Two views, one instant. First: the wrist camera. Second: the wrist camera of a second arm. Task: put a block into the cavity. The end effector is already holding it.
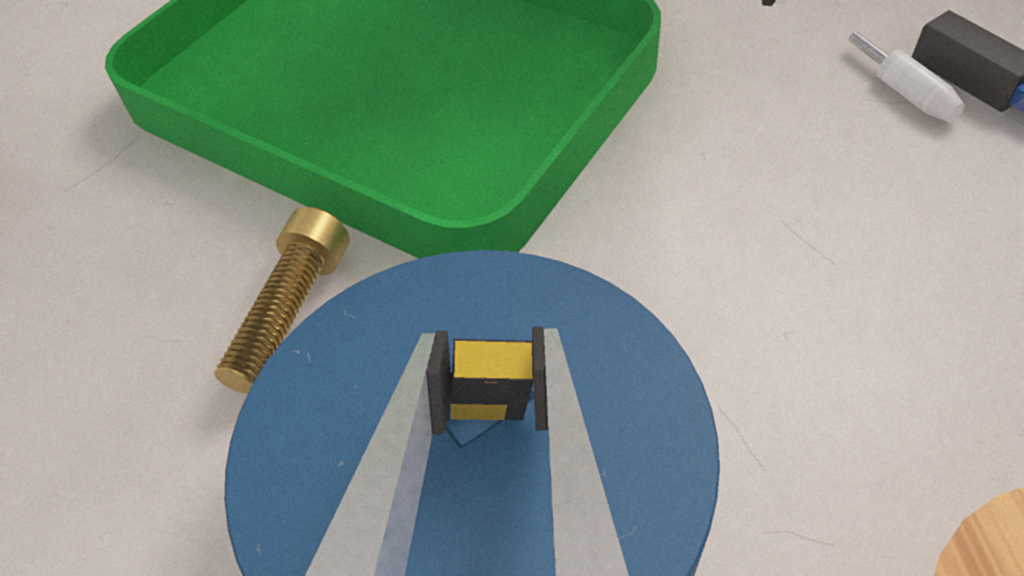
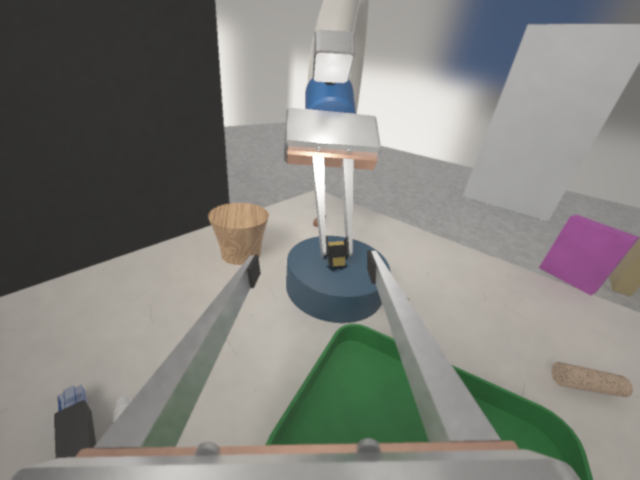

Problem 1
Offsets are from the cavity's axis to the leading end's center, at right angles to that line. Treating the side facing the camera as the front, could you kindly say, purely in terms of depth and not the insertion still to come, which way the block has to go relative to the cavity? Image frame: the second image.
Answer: Toward the front
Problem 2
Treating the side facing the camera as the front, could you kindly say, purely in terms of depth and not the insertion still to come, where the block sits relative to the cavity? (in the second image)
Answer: Behind it
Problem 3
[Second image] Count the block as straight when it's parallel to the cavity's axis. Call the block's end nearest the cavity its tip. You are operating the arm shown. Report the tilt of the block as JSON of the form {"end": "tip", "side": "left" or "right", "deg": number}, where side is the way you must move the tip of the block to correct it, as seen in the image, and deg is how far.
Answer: {"end": "tip", "side": "left", "deg": 9.4}
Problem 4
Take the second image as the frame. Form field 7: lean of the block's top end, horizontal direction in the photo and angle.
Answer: Left, 9.4°
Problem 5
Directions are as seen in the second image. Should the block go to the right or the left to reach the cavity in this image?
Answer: The right
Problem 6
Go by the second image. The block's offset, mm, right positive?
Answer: -1.4 mm
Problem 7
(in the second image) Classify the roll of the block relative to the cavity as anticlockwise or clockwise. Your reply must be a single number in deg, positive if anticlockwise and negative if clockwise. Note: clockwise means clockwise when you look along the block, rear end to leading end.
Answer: -35.4
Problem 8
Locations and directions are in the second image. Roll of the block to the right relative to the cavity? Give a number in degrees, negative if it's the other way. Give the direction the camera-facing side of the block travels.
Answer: -35.4
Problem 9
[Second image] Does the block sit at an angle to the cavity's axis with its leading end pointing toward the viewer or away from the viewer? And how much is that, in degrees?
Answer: Toward, 6.1°
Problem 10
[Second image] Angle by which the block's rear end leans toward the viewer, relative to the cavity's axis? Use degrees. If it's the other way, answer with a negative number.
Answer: -6.1
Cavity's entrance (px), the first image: (481, 401)
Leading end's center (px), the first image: (486, 401)
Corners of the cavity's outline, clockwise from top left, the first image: (432, 405), (500, 361), (531, 396), (461, 443)
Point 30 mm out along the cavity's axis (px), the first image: (468, 322)
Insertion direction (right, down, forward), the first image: [0.05, 0.60, 0.80]
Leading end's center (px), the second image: (336, 264)
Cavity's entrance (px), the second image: (337, 266)
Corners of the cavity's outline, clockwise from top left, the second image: (326, 266), (340, 260), (348, 266), (334, 272)
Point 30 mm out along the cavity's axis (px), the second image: (341, 240)
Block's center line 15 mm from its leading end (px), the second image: (336, 250)
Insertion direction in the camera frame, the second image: [-0.10, 0.86, 0.51]
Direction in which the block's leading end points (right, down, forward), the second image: [0.05, 0.92, 0.39]
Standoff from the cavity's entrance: 1.7 mm
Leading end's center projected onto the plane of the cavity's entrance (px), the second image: (336, 265)
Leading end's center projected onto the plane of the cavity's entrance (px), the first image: (487, 405)
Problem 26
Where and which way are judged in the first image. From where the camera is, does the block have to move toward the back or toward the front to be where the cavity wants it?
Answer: back
